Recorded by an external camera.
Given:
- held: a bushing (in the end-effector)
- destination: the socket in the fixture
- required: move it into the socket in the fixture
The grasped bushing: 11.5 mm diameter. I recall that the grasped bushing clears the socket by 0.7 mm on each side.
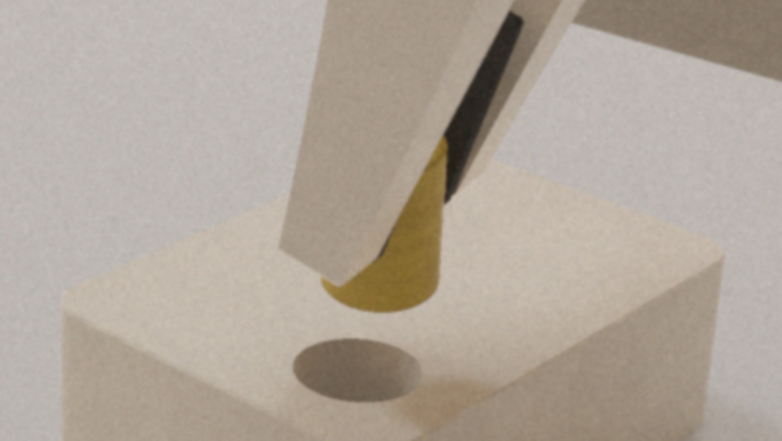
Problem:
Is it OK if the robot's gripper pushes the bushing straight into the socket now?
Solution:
Not yet. Tilt the bushing's top 11 degrees away from the camera, pivoting on its bottom. Move the bushing 1.6 mm left and 0.8 mm away from the camera. Then guide it straight in.
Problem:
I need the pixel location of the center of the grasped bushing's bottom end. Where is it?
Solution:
(379, 276)
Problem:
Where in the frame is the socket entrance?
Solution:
(357, 369)
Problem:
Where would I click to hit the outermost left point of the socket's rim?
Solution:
(292, 364)
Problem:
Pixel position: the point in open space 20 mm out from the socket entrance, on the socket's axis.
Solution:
(368, 183)
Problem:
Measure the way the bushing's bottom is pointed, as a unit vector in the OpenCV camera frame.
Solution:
[0.01, 0.85, 0.52]
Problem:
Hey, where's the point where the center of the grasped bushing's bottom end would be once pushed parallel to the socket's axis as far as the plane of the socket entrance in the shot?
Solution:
(373, 374)
